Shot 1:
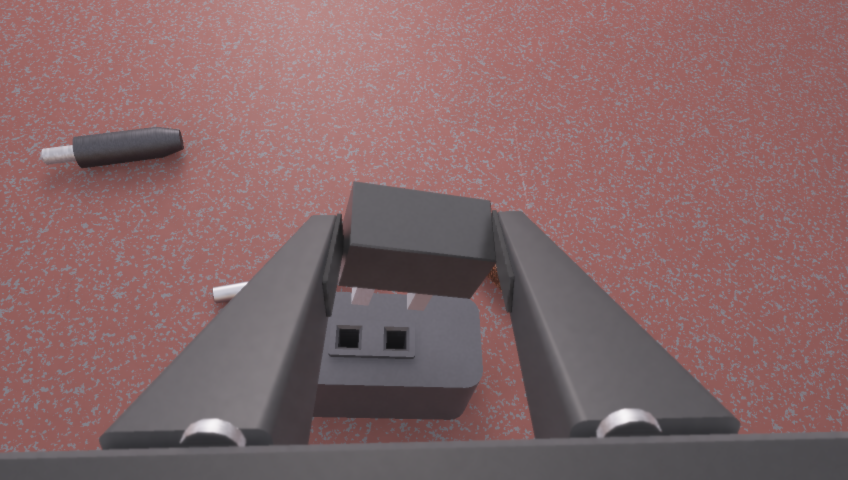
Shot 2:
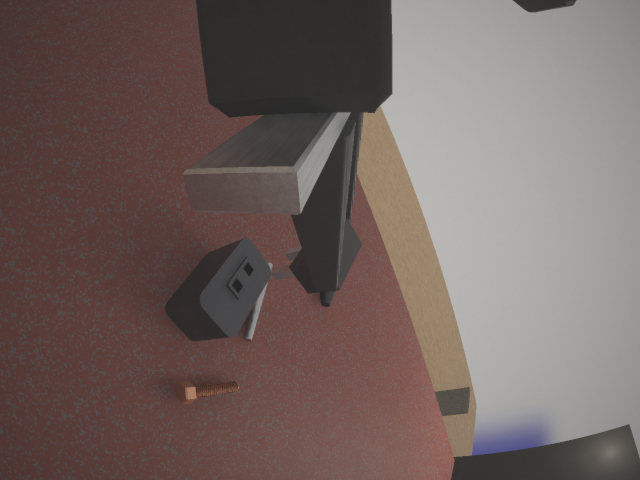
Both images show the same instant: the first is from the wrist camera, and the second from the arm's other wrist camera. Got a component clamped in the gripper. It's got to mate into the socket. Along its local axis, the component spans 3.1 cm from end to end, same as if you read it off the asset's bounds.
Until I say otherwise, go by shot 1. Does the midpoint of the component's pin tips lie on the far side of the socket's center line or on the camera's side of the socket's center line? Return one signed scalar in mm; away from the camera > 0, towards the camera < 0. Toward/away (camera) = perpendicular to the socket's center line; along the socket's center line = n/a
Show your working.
Shot 1: tip at [387, 299], socket at [372, 337]
Shot 2: tip at [282, 263], socket at [244, 277]
Let g be the gap along the axis, d the offset away from shot 1's camera, and s the offset to the right in shot 1
s ≈ 2.8 mm
In shot 1 it looks 8.1 mm out along the axis: 0.4 g + 0.92 d - 0.02 s = 8.1
In shot 2 it looks 16.5 mm out along the axis: 0.73 g + 0.31 d - 0.61 s = 16.5
Solving: g = 26.0 mm, d = -2.4 mm
=> -2.4

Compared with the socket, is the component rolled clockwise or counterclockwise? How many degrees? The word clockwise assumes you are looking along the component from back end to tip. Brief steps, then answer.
Across its tip, its midline runs from [351, 296] to [423, 303]
Matched to the socket, that would run from [351, 295] to [423, 303]
So it's rolled about 1° counterclockwise
=> Counterclockwise, 1°

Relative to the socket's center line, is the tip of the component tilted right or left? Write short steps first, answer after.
Tip at [387, 299]
30 mm back along its center line: [423, 223]
If it were straight, that would be at [396, 219]
The difference has a component of 28.0 px right
At about 5.84 px/mm, that's 28.0 / 5.84 = 4.8 mm
Its back end leans asin(4.8 / 30) = 9° that way, so its tip points left
=> Left

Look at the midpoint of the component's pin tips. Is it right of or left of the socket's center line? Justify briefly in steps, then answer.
Tip at [387, 299], socket at [372, 337]
Gap along the axis ≈ 26.1 mm
Pushed straight in, it lands at [383, 347]
Its miss has a component of 11.1 px right
Scale that way ≈ 3.99 px/mm
Offset = 11.1 / 3.99 = 2.8 mm
=> Right
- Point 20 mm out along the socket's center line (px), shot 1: [374, 302]
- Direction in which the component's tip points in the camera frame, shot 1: [-0.25, 0.52, 0.81]
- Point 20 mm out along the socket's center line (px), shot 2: [276, 267]
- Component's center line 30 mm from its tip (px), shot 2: [341, 252]
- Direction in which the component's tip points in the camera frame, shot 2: [-0.77, 0.17, 0.61]
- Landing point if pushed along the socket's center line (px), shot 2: [238, 276]
